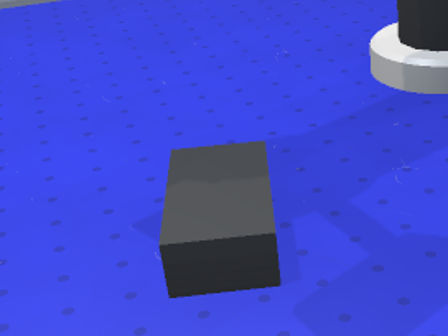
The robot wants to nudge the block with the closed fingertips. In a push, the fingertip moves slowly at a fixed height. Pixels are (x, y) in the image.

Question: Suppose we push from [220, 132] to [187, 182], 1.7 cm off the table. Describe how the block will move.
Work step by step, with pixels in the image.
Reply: In the image, it goes mostly down.
The center of mass is at [221, 212]. Projected to the push's height, it's at [220, 201].
The push's line passes left of the center of mass.
Pushing down, left of the center of mass, turns it counterclockwise.
Answer: It slides, and turns counterclockwise by about 15° (seen from above).
